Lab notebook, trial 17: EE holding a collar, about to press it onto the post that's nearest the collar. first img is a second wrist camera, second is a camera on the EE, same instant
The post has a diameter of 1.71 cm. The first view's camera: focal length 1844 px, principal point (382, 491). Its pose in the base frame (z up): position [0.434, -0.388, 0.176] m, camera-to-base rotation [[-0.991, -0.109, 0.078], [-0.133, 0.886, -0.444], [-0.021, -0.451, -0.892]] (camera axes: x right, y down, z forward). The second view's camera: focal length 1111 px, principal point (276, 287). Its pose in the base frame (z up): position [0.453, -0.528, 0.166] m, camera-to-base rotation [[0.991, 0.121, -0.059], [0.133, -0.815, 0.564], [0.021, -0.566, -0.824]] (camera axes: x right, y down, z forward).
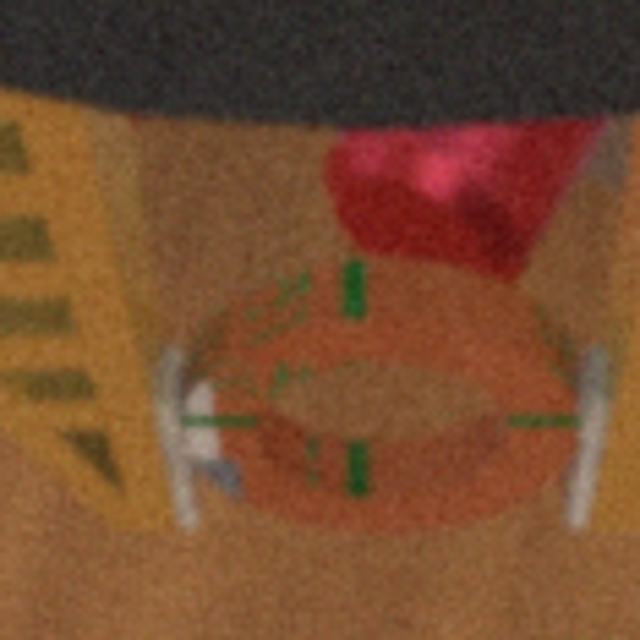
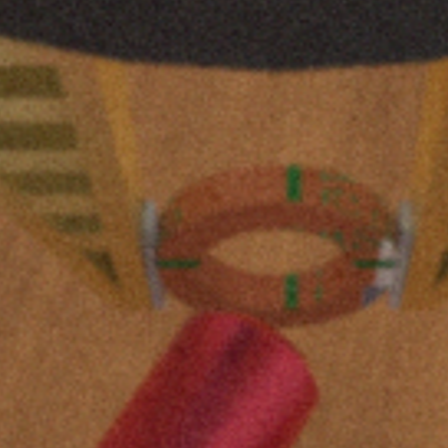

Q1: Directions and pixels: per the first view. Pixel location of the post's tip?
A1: (409, 237)
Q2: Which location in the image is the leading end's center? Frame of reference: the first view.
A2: (382, 375)
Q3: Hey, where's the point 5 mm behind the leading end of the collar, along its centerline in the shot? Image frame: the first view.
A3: (382, 434)
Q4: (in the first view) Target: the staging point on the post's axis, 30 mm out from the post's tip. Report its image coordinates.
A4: (203, 562)
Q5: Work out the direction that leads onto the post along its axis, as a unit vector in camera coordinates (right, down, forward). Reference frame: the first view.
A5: [0.47, -0.79, 0.39]
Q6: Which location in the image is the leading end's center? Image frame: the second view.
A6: (276, 272)
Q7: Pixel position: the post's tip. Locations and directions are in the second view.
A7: (258, 352)
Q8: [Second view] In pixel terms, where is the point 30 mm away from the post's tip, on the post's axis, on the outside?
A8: (375, 170)
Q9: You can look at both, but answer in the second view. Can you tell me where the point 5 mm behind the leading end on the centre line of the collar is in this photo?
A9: (276, 236)
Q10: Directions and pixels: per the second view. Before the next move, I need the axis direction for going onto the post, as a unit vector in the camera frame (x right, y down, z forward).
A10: [-0.47, 0.72, -0.51]
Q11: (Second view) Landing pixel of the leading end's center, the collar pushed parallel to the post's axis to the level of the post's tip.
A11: (229, 342)
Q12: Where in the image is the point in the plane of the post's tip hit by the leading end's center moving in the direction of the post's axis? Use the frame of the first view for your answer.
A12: (452, 261)
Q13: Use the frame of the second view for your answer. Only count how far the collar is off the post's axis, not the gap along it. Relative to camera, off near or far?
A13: Far
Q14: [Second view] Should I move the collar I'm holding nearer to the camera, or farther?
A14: I should move it nearer.
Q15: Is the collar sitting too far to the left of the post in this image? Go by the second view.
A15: Yes
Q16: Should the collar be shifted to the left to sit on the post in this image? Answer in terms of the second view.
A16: No
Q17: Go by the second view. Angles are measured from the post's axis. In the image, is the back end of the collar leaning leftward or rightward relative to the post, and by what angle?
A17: Leftward, 28°
